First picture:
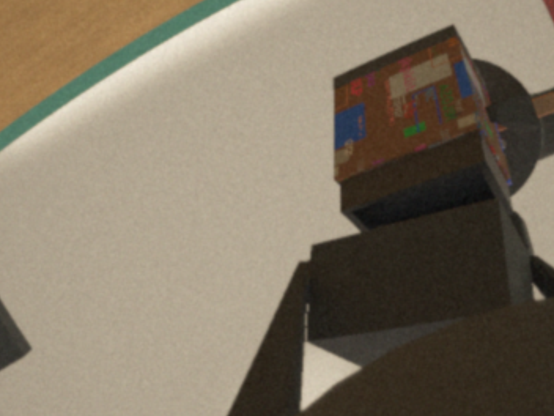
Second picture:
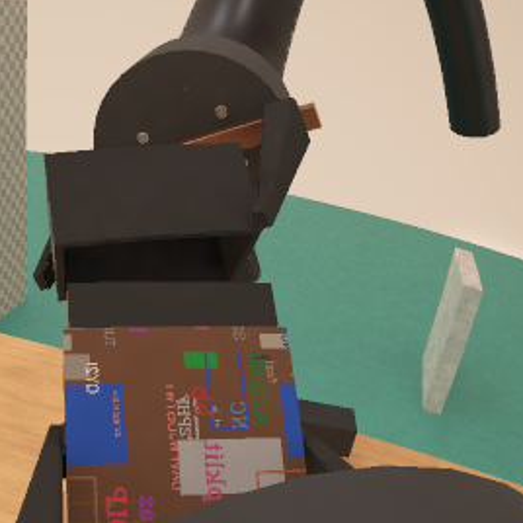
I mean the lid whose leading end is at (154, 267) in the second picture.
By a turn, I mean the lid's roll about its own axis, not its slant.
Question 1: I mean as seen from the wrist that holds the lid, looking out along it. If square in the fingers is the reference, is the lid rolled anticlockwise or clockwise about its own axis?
Anticlockwise
